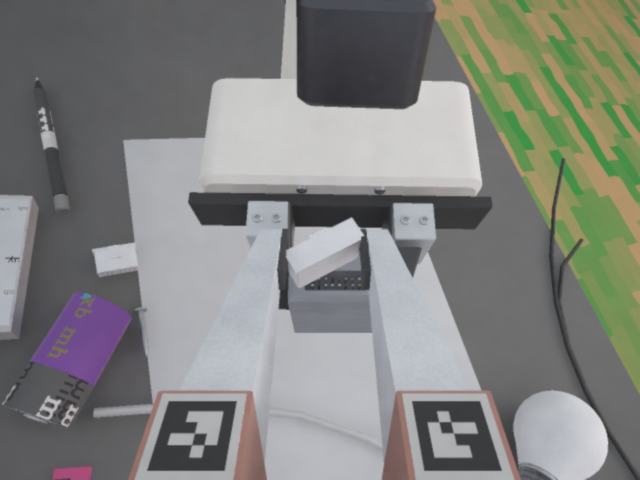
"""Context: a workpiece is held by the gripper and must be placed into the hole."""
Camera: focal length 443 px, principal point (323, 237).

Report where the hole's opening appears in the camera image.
(336, 280)
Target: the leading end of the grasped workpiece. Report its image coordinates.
(323, 264)
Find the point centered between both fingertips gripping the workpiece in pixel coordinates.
(324, 238)
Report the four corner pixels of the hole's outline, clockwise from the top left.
(304, 270), (367, 270), (368, 290), (304, 290)
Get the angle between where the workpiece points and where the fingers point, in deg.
63
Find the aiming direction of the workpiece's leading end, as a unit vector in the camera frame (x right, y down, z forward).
[-0.03, 0.44, 0.90]
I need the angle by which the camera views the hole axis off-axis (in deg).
20
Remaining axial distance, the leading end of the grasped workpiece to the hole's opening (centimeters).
1.4 cm
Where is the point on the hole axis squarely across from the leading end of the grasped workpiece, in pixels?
(337, 265)
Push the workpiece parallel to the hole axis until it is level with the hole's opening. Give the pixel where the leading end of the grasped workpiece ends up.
(323, 279)
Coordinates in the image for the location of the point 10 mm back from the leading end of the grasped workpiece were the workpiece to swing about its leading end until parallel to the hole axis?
(323, 252)
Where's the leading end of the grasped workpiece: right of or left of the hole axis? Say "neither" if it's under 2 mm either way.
Left
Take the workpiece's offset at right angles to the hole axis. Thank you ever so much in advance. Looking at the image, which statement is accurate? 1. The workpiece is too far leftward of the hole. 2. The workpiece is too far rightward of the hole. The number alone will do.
1
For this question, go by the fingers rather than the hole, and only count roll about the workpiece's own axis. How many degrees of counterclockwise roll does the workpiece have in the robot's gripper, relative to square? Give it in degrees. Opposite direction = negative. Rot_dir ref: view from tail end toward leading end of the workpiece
30
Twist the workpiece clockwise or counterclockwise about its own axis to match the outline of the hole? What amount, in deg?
30° clockwise
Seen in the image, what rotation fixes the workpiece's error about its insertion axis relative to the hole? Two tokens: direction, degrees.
clockwise 30
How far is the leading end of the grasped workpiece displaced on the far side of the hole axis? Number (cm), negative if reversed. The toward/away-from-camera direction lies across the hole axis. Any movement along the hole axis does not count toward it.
0.0
